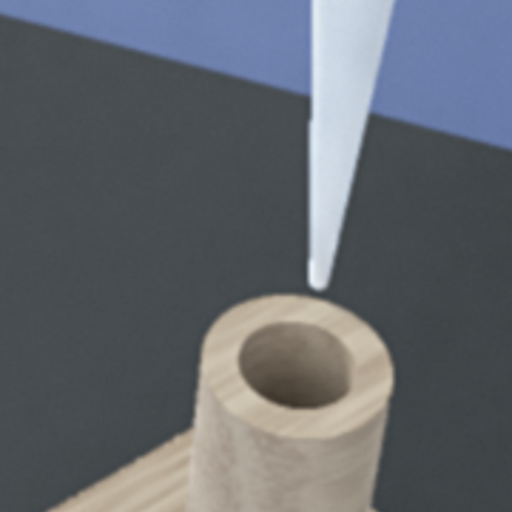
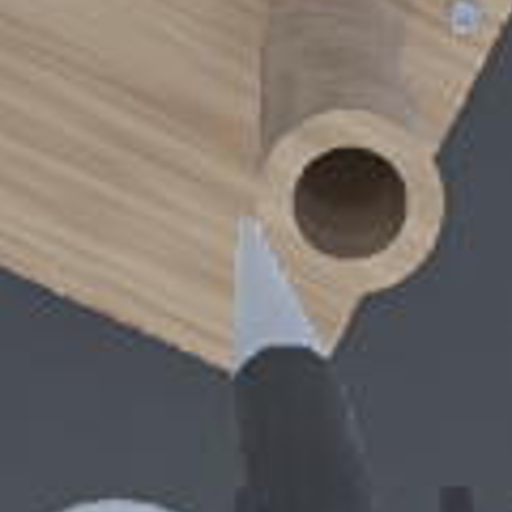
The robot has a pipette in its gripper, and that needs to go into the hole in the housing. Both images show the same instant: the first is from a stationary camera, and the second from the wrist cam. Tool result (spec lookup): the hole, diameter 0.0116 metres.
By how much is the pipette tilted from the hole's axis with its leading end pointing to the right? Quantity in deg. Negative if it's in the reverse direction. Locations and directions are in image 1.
1
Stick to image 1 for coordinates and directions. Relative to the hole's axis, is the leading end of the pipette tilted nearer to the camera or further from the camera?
Further
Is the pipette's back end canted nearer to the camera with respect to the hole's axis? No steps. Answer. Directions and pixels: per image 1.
Yes
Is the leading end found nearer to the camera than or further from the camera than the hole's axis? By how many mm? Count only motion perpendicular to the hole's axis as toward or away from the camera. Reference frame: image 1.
10.3 mm further
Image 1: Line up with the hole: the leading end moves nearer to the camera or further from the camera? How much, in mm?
10.3 mm nearer
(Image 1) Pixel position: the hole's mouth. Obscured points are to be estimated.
(297, 364)
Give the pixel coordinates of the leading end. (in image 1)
(318, 282)
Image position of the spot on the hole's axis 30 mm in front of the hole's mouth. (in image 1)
(330, 132)
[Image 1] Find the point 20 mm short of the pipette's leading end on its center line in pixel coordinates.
(335, 142)
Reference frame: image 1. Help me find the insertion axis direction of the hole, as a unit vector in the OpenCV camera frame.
[-0.02, 0.81, 0.59]
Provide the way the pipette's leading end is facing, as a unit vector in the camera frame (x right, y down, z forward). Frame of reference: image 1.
[0.01, 0.77, 0.64]
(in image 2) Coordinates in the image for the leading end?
(247, 224)
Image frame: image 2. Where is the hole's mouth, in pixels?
(350, 204)
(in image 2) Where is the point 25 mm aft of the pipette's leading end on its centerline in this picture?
(265, 303)
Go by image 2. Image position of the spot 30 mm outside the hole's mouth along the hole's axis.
(362, 298)
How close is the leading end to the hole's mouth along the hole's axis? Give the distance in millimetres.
1.4 mm
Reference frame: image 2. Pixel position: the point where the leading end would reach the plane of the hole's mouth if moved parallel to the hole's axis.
(247, 220)
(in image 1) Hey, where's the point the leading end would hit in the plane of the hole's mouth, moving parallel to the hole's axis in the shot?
(317, 292)
